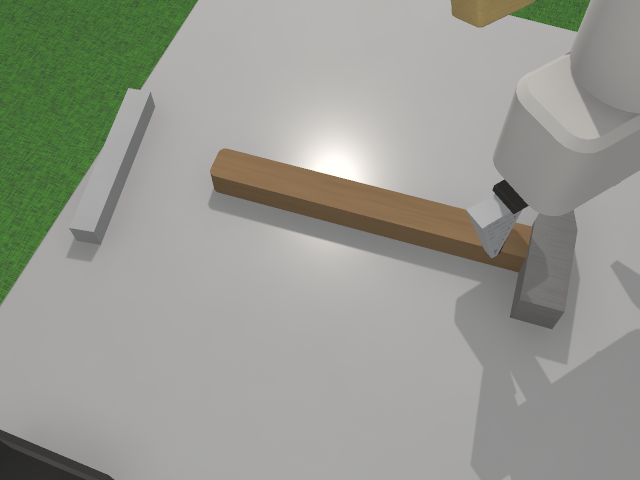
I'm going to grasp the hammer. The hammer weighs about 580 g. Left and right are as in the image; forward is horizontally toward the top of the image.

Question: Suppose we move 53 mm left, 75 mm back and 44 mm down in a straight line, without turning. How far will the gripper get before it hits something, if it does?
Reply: About 49 mm
